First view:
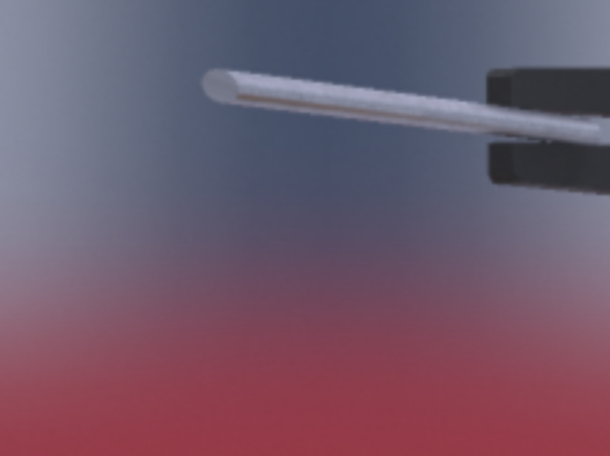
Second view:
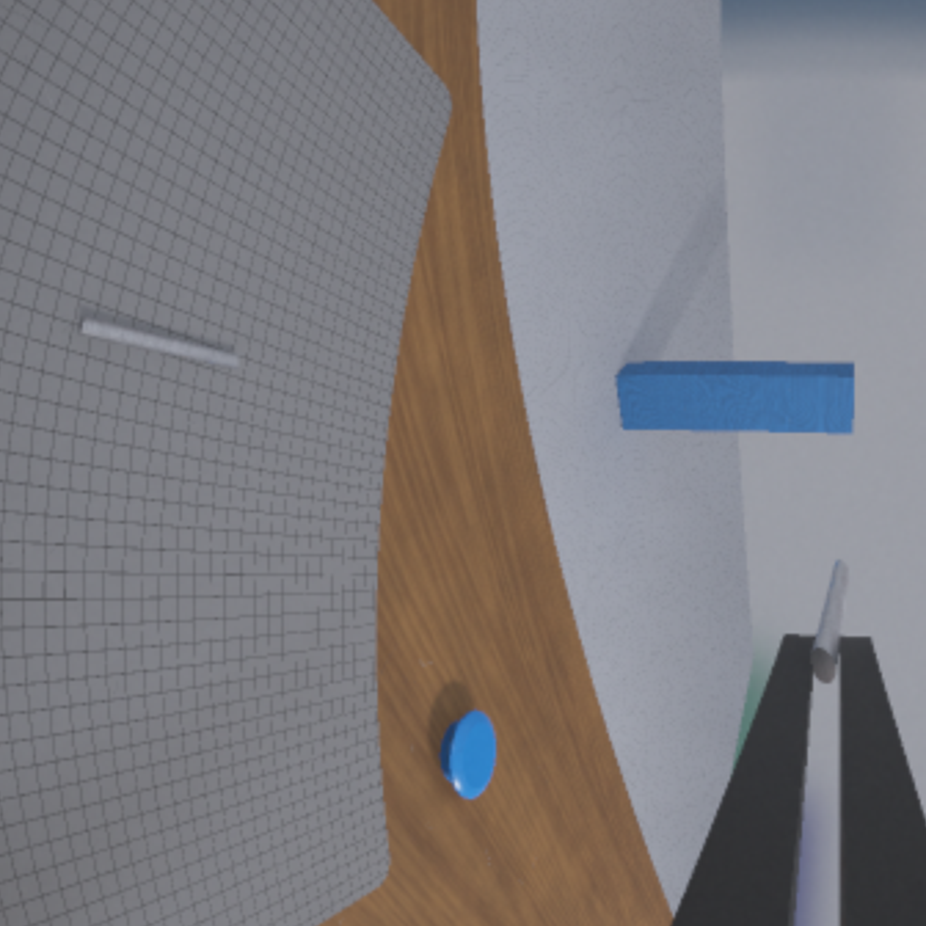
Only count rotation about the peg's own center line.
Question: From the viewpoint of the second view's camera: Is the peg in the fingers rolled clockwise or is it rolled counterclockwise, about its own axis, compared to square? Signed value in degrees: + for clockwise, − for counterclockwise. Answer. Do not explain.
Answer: -19

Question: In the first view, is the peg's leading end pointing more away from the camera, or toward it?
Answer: Toward

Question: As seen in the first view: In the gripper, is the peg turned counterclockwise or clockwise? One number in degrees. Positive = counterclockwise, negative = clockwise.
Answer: -19

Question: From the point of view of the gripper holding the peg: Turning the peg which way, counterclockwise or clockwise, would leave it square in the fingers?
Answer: Clockwise

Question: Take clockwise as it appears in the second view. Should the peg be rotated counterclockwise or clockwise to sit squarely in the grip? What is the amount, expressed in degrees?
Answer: Clockwise, 19°
